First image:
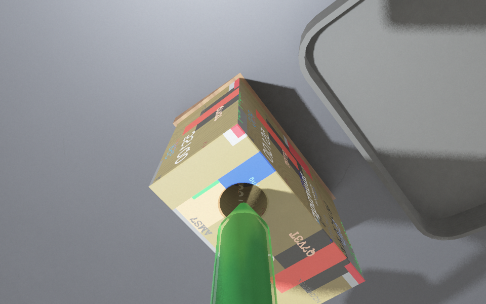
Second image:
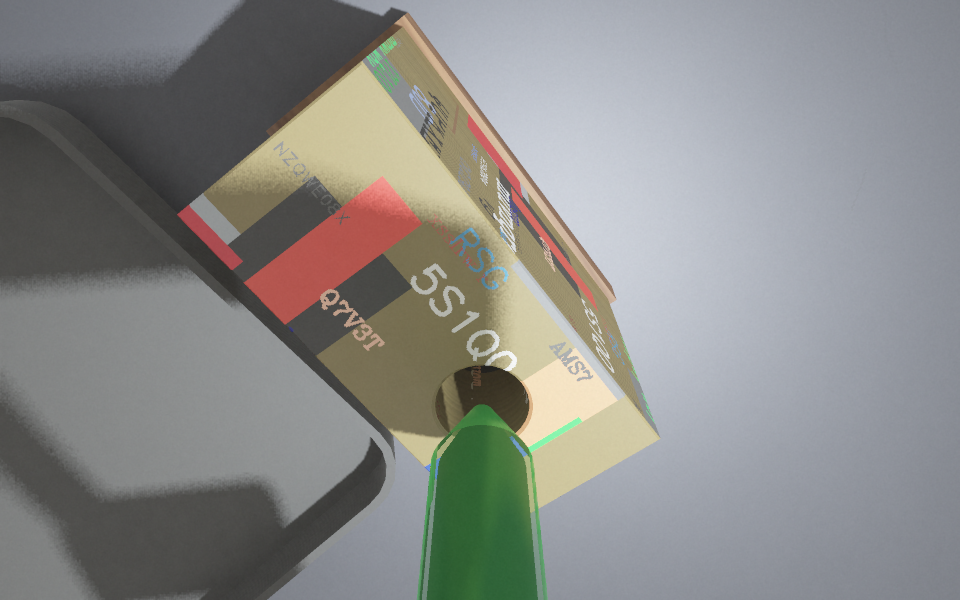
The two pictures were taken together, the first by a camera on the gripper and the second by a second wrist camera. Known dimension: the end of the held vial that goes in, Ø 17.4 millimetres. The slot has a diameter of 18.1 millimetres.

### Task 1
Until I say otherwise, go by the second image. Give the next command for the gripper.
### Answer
It's lined up and straight, so slide it straight in.

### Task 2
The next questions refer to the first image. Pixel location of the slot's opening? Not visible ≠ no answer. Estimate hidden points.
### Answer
(243, 204)

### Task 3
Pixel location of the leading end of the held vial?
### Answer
(243, 207)

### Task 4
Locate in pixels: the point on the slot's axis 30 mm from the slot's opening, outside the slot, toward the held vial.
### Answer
(243, 260)

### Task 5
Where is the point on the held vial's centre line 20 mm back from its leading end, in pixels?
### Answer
(243, 243)

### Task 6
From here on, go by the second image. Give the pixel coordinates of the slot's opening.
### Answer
(482, 407)

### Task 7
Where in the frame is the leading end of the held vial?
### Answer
(482, 414)

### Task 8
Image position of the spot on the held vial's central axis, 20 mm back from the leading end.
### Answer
(482, 485)

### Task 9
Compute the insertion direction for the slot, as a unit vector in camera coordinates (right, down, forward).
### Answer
[0.00, -0.42, 0.91]

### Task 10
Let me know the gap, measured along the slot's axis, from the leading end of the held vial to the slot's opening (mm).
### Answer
2.0

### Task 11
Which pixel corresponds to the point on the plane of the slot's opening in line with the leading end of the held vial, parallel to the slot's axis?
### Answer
(482, 407)

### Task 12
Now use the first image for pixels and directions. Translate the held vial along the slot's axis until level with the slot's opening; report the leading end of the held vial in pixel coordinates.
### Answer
(243, 204)

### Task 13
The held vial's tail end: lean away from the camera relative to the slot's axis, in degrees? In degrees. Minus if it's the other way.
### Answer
0
